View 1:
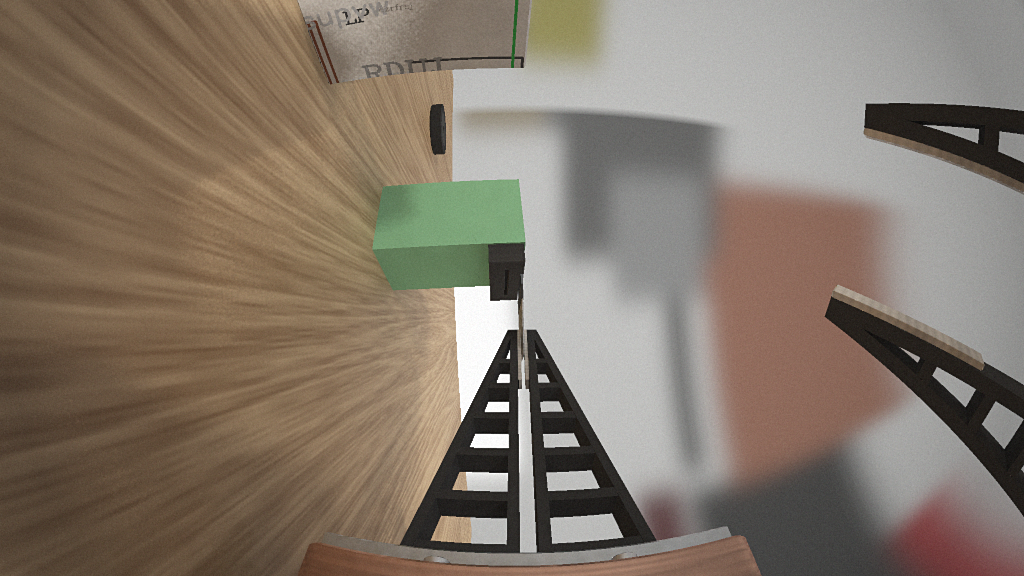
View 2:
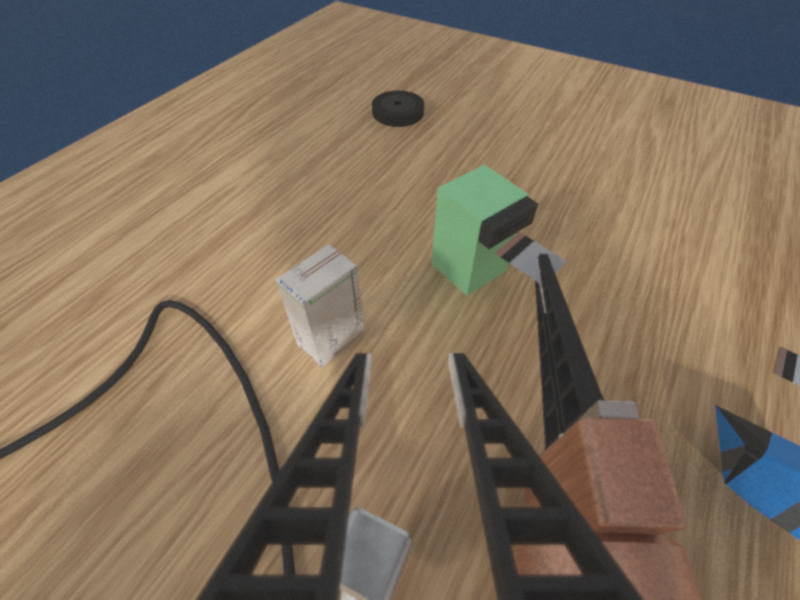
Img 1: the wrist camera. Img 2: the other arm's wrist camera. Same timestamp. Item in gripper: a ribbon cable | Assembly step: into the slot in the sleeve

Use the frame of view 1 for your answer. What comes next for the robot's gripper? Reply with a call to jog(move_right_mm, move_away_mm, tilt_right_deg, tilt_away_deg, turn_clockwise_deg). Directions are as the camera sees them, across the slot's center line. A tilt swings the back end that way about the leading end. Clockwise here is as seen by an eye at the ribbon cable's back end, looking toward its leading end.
jog(-6.0, 16.5, 3, -8, 0)
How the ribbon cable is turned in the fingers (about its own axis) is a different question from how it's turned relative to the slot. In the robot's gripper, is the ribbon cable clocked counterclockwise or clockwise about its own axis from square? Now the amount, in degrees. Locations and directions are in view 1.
clockwise, 2.7 degrees
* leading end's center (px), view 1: (519, 284)
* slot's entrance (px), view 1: (506, 283)
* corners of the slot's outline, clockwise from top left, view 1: (505, 270), (508, 270), (507, 294), (504, 294)
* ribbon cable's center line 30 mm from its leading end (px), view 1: (522, 355)
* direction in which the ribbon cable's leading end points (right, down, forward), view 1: [-0.02, -0.94, 0.34]
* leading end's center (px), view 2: (507, 242)
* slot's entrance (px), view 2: (514, 226)
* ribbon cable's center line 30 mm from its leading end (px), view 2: (553, 271)
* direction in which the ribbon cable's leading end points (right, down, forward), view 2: [-0.72, -0.57, 0.40]
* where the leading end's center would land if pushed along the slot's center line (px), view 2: (495, 232)
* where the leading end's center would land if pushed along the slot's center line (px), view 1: (518, 264)
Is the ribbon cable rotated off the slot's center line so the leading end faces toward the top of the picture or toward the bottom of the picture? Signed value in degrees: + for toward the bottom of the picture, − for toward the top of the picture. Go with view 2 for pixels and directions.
4.3
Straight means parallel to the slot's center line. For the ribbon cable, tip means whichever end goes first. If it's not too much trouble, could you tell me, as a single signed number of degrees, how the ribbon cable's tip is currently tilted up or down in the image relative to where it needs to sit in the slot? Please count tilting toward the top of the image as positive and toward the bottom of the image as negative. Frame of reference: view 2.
-4.3°
